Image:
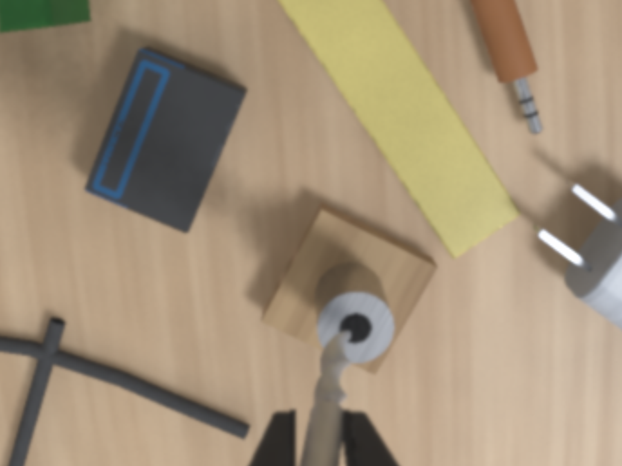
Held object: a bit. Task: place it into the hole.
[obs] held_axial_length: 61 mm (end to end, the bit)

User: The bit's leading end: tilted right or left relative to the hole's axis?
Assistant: right

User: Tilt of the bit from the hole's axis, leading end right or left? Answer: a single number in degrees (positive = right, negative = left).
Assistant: 6

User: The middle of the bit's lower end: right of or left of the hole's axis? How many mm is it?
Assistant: left, 3.8 mm

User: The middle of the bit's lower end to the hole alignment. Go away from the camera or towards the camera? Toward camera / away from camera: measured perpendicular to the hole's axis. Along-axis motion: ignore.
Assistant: away

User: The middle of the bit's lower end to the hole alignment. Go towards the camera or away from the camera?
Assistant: away
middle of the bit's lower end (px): (338, 340)
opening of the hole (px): (355, 328)
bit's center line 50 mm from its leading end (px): (319, 462)
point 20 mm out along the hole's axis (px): (362, 366)
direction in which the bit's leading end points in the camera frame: [0.11, -0.14, 0.98]
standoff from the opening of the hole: 6.9 mm
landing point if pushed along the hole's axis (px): (337, 328)
